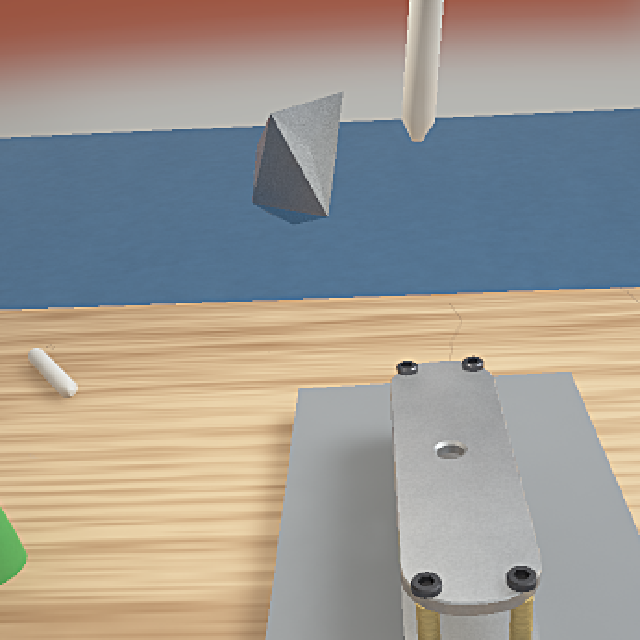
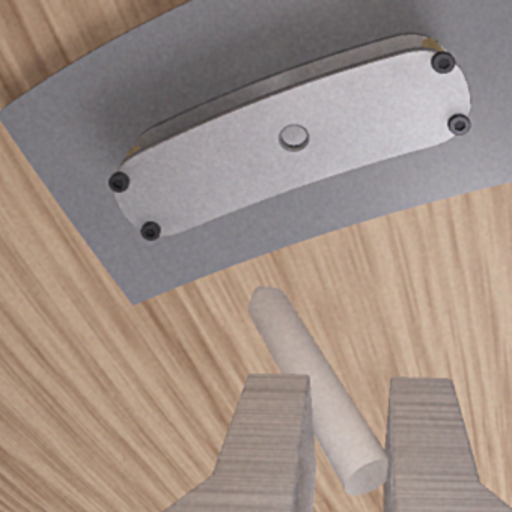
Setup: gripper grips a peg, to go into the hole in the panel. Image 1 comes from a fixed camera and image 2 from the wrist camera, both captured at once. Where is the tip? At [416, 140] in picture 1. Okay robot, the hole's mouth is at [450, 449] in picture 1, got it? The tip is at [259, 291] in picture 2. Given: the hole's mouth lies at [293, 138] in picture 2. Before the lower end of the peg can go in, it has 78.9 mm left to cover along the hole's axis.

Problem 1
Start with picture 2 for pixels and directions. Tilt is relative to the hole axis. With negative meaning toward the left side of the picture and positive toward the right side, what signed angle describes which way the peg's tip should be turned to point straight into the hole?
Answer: +21.8°
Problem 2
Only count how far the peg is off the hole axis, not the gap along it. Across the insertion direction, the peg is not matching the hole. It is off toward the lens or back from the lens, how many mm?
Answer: Toward the lens, 4 mm.
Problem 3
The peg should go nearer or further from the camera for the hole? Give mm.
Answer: Further, 4 mm.
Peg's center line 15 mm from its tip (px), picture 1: [422, 64]
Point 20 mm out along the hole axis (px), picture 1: [448, 381]
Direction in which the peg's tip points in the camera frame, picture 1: [-0.07, 0.98, 0.19]
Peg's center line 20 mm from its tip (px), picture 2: [303, 365]
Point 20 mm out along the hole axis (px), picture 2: [291, 166]
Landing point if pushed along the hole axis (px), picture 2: [278, 125]
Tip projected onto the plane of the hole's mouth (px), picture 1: [430, 456]
